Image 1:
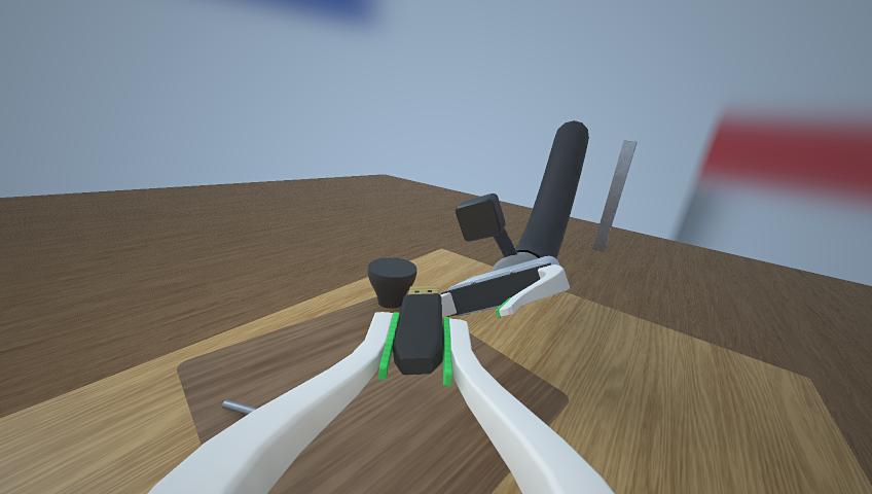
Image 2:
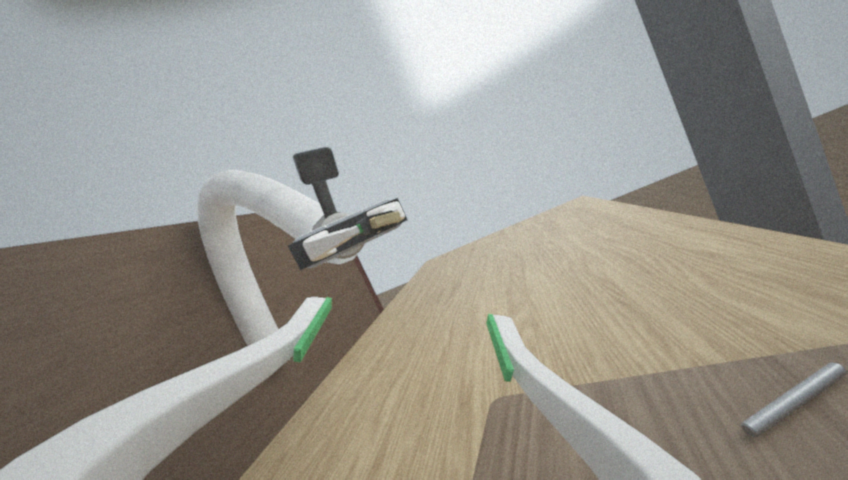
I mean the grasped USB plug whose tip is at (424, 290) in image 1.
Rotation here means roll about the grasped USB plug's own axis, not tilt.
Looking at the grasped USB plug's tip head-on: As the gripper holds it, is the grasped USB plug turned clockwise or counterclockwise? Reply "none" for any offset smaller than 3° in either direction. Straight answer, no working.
Clockwise
